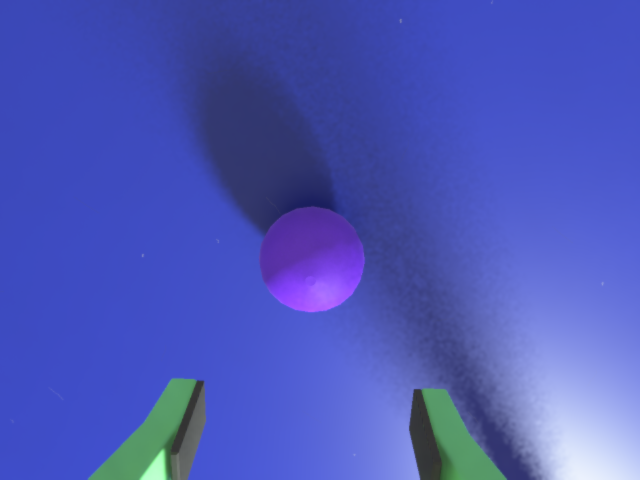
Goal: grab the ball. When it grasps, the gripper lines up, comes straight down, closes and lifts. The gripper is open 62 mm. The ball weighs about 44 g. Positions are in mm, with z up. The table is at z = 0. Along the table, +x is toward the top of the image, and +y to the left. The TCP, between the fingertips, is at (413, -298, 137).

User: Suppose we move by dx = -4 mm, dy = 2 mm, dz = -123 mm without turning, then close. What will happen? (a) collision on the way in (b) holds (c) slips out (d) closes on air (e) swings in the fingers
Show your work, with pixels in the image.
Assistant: Open fingertips: (251, 259) and (370, 264)
Their height above the table: 14 mm
Way in: clear.
The fingers overlap it by 38 mm from their tips.
Width at the pads: 52 mm
Once gripped, the pads press on it head-on.
Weight: about 44 g
Center of mass: (311, 259), 6 mm horizontally from the middle of where it's gripped
The pads can hold that.
Answer: b

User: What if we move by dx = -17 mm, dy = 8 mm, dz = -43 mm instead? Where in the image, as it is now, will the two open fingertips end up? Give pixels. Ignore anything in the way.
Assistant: (210, 369) and (369, 375)

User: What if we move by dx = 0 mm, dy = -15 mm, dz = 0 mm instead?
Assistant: (254, 400) and (459, 409)

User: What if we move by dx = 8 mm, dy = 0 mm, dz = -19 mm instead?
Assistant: (216, 343) and (403, 351)

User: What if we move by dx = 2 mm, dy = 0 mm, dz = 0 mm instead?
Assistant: (204, 394) and (411, 402)

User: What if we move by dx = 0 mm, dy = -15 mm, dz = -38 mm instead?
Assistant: (267, 336) and (434, 343)

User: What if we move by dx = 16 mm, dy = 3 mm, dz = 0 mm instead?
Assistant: (192, 354) and (405, 363)

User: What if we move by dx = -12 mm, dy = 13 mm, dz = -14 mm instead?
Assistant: (178, 404) and (363, 411)
